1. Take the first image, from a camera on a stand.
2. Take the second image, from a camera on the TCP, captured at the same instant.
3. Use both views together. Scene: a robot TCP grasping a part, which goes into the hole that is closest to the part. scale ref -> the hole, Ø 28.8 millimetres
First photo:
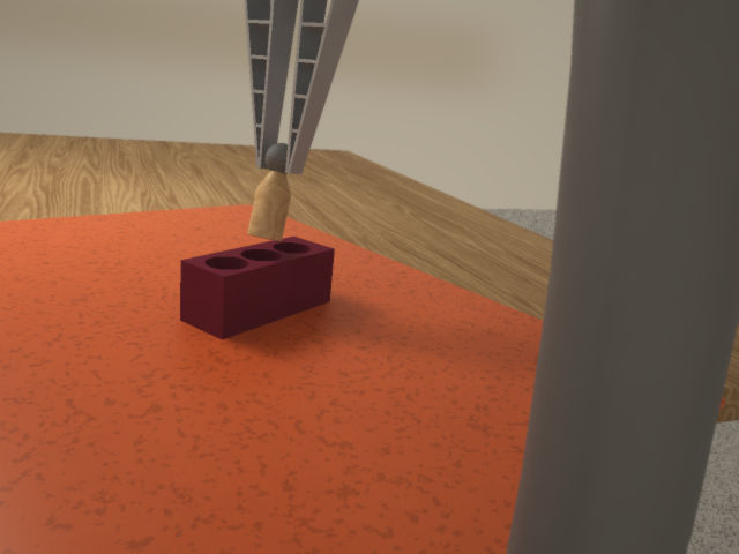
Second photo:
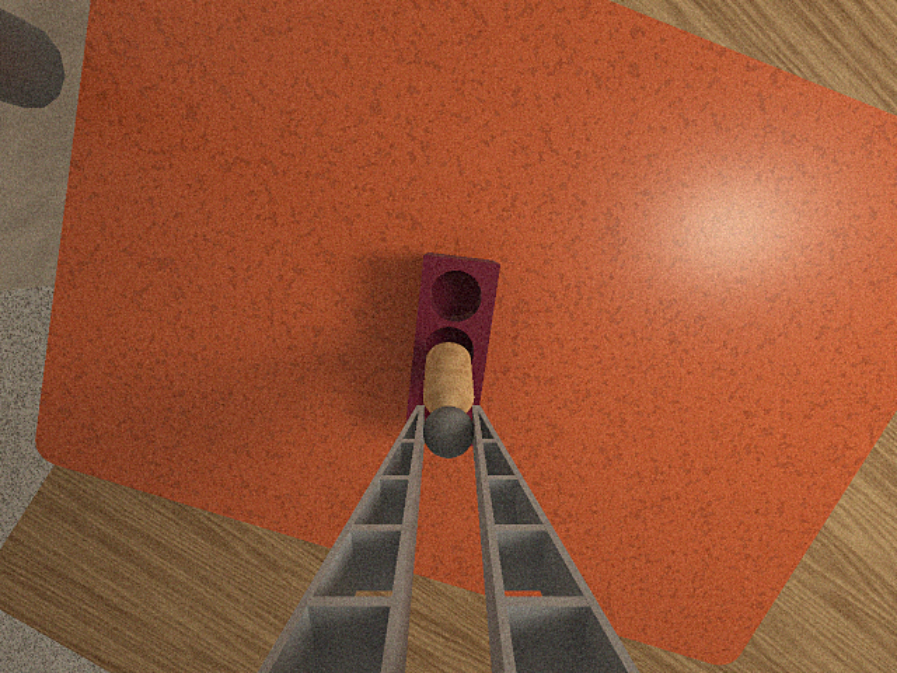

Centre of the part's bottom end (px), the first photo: [264, 237]
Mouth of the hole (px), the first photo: [261, 254]
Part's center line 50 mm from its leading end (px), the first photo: [279, 168]
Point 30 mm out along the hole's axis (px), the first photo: [263, 213]
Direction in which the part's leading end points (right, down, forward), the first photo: [-0.22, 0.97, 0.06]
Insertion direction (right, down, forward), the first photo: [-0.10, 0.94, 0.31]
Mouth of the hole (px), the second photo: [448, 351]
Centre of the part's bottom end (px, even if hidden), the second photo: [448, 361]
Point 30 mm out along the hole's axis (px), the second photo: [447, 367]
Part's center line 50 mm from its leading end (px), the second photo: [448, 422]
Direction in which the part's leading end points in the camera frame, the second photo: [0.00, -0.49, 0.87]
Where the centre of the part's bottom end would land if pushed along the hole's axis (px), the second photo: [448, 355]
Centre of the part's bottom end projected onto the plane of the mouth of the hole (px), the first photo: [263, 254]
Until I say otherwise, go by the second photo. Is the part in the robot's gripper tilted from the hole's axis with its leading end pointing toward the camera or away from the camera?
Toward
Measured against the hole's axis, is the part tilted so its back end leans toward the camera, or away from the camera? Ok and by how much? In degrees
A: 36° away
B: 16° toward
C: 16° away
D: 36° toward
C
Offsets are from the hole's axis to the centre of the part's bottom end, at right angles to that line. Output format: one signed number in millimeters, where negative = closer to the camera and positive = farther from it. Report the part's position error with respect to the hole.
2.3
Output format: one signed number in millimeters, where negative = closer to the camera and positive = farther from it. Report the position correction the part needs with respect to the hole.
-2.3
